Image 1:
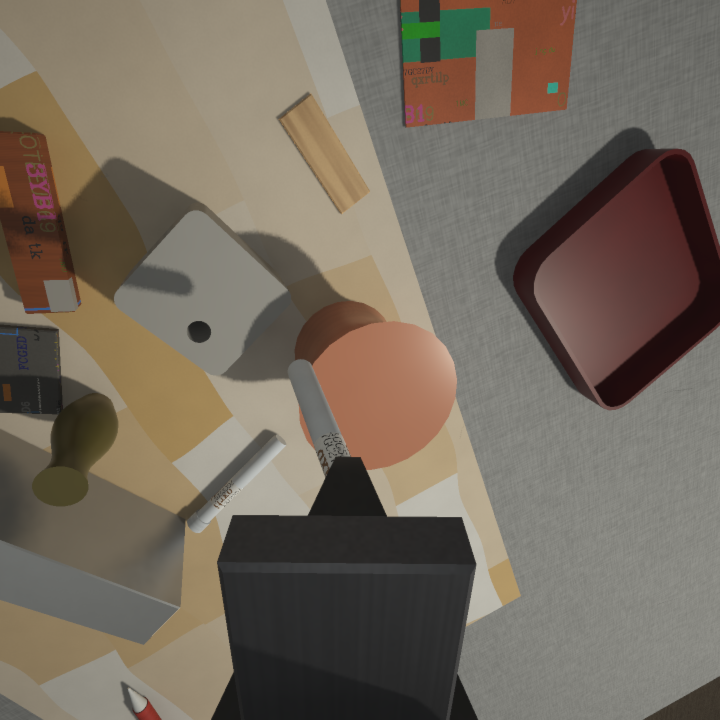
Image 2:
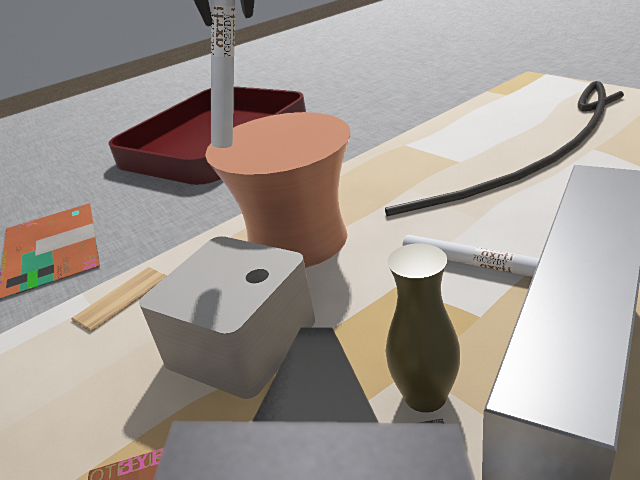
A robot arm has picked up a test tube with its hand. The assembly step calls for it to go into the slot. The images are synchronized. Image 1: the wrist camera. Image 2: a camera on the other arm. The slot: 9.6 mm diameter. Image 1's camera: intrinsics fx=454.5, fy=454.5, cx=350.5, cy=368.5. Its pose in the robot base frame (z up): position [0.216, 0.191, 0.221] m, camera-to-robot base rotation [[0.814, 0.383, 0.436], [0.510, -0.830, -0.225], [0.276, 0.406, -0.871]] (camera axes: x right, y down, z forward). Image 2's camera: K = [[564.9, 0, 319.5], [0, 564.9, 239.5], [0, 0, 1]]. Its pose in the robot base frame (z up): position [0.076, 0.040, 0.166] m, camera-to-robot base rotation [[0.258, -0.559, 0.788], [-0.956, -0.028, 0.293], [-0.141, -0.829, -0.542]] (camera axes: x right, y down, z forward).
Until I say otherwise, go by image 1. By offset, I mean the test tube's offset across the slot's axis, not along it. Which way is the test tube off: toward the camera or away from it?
Away from the camera, 3.9 mm.

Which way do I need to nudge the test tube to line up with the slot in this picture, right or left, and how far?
Left, 33.5 mm

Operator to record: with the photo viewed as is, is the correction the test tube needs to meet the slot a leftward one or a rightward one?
Leftward

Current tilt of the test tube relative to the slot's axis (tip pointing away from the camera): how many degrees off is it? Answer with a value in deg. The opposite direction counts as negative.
-15

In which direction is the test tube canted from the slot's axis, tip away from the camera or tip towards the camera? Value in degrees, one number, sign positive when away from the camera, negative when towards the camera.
-15

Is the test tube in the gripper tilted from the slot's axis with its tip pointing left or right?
Left

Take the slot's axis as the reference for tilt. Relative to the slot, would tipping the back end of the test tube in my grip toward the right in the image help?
No
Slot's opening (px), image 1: (199, 331)
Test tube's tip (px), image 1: (299, 368)
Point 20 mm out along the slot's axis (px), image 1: (198, 349)
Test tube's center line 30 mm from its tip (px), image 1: (323, 429)
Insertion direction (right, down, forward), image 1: [-0.28, -0.41, 0.87]
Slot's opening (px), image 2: (257, 276)
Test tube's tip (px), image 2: (221, 145)
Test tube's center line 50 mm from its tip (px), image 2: (223, 14)
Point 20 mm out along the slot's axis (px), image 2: (246, 234)
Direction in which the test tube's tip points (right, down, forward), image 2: [-0.08, 0.90, 0.43]
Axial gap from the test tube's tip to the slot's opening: 44.0 mm
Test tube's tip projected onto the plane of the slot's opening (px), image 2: (244, 234)
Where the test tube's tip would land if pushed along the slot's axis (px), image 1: (281, 326)

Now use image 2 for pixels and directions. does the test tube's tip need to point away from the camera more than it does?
yes
